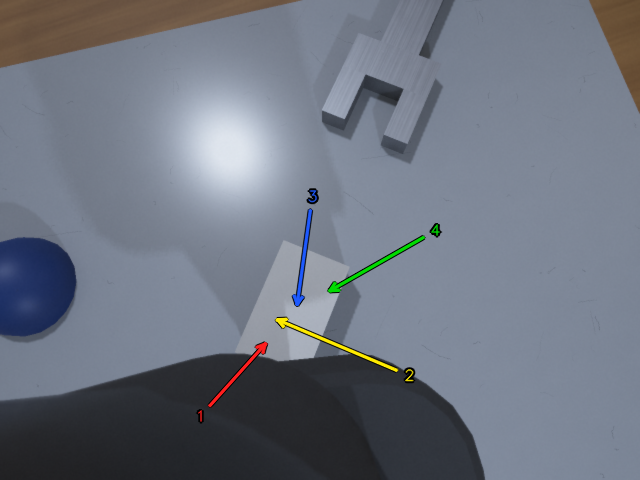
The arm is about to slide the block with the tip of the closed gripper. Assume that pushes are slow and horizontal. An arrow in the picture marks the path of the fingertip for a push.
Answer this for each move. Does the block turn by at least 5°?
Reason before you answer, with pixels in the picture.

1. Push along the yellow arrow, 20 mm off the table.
Center of mass: [295, 309]
Path: [396, 370] to [277, 319]
Looking along the push, its line passes 8 mm left of the center of mass.
Pushing on the left turns it clockwise.
Answer: Yes.
